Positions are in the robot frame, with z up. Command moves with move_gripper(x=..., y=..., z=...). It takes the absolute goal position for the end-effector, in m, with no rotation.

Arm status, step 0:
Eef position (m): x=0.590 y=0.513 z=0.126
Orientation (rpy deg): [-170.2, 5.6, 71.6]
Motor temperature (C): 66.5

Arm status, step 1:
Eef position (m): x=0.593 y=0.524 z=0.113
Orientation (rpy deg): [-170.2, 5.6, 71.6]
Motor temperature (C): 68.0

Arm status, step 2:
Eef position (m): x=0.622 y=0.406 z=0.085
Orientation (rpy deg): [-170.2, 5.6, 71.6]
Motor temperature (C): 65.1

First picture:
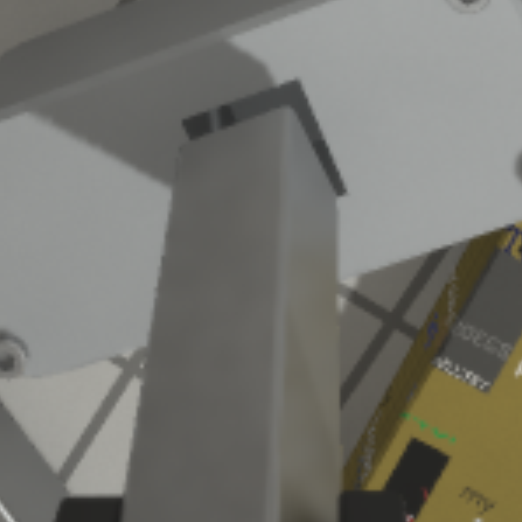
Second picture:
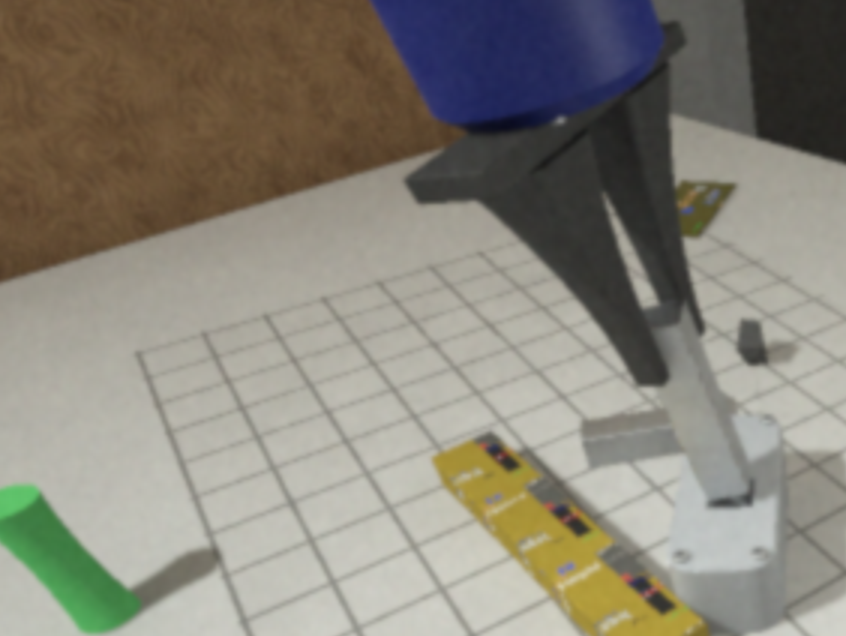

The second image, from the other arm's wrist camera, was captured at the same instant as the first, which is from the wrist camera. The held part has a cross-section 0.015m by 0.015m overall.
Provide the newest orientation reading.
[-170.2, 5.6, 71.6]

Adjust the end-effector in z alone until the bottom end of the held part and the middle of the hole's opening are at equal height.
move_gripper(x=0.622, y=0.406, z=0.080)

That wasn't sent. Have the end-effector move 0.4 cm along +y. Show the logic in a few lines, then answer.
Now at x=0.622 y=0.406 z=0.085
Move by x=0.000 y=0.004 z=0.000
x: 0.622 + 0.000 = 0.622
y: 0.406 + 0.004 = 0.410
z: 0.085 + 0.000 = 0.085
So: move_gripper(x=0.622, y=0.410, z=0.085)

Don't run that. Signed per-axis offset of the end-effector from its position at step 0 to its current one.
x=0.032 y=-0.107 z=-0.041
